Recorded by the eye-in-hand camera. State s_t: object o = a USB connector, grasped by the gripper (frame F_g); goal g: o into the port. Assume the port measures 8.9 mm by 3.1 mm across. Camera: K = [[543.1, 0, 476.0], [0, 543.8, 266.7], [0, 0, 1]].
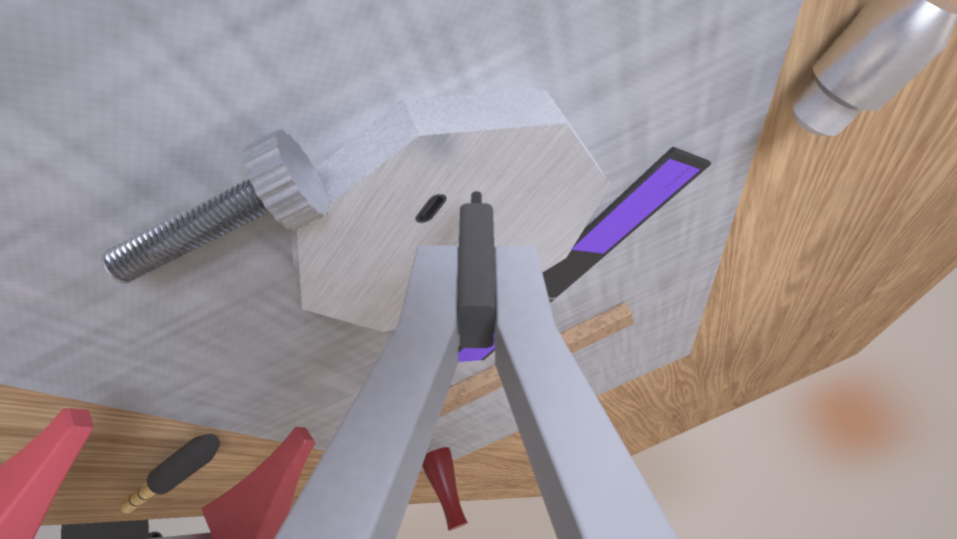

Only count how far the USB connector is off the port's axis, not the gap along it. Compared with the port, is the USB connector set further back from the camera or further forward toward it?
Further forward

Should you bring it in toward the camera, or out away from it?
Out away from it

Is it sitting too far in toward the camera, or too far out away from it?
Too far in toward the camera

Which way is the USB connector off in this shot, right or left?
It's off to the right.

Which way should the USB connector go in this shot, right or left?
It should go left.

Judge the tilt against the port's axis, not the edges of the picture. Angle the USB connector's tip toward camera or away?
toward

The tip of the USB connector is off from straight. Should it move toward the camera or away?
toward

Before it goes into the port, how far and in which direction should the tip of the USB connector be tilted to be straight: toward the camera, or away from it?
16° toward the camera

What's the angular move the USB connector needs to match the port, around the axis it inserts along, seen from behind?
34 degrees clockwise

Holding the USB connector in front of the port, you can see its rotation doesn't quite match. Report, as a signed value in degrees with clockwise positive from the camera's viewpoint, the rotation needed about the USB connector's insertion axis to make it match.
+34 degrees

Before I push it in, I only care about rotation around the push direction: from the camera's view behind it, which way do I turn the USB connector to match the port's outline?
Clockwise

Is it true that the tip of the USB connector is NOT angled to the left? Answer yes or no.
yes

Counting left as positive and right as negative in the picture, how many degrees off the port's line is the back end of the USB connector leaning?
17°
